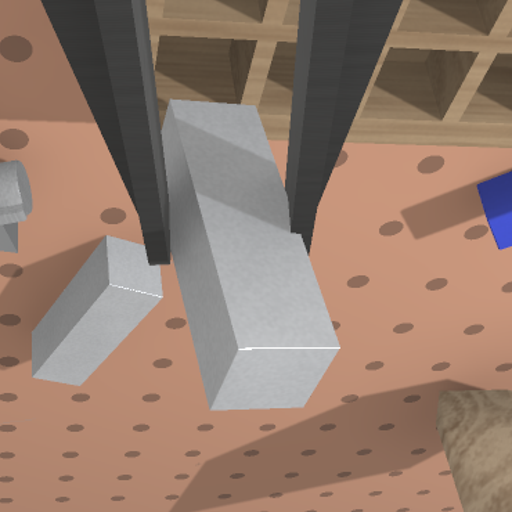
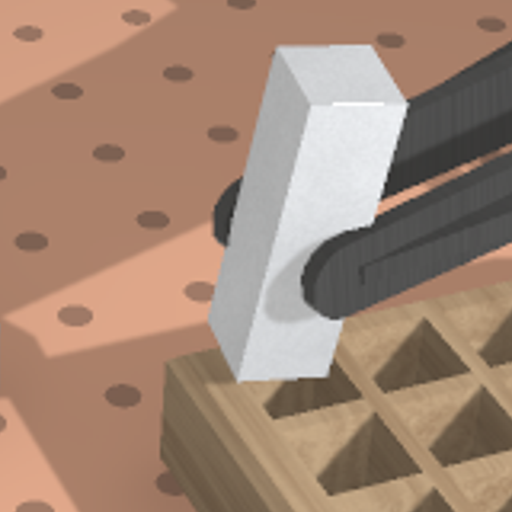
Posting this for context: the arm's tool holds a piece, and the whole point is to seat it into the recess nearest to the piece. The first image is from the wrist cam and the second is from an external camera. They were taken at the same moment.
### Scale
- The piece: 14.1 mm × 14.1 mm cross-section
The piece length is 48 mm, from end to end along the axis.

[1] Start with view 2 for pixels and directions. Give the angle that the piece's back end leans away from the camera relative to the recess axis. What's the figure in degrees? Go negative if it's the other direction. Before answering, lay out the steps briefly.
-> If it were straight, the piece would be seen about 53° from end-on
It's seen about 53° from end-on
Its back end leans 53 - 53 = 0°
Answer: 0
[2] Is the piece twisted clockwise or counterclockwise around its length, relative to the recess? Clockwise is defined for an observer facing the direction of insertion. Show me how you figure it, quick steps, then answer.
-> Across its leading end, its midline runs from [221, 350] to [310, 346]
Matched to the recess, that would run from [223, 354] to [308, 342]
So it's rolled about 6° clockwise
Answer: clockwise
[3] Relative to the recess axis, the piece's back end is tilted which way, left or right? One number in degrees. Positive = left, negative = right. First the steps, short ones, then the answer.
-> Leading end at [266, 348]
30 mm back along its center line: [312, 182]
If it were straight, that would be at [282, 176]
The difference has a component of 30.1 px right
At about 7.2 px/mm, that's 30.1 / 7.2 = 4.2 mm
Its back end leans asin(4.2 / 30) = 8° that way, so its leading end points left
Answer: -8
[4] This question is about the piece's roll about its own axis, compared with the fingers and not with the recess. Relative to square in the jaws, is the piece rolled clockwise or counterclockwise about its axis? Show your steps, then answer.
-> Across its leading end, its midline runs from [221, 350] to [310, 346]
Square in the fingers, that would run from [228, 359] to [304, 337]
So it's rolled about 17° clockwise
Answer: clockwise
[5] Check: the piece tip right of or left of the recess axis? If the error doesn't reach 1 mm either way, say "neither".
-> left
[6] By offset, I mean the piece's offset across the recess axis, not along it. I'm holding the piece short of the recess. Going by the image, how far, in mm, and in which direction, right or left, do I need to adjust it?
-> 4.9 mm, right
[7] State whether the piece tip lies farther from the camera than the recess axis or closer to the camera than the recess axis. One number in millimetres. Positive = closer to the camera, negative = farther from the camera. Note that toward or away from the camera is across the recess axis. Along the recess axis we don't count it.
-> 3.1
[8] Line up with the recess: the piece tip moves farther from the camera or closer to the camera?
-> farther
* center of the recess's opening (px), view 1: [201, 76]
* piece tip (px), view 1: [201, 138]
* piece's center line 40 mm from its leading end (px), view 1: [259, 333]
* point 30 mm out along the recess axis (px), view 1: [221, 227]
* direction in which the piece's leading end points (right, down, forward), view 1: [-0.19, -0.83, 0.53]
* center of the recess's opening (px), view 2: [296, 379]
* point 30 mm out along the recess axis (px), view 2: [313, 212]
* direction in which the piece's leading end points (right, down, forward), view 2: [-0.19, 0.75, 0.64]
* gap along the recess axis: 7.5 mm
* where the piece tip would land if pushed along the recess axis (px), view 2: [262, 388]
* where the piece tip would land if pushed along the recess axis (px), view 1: [197, 103]
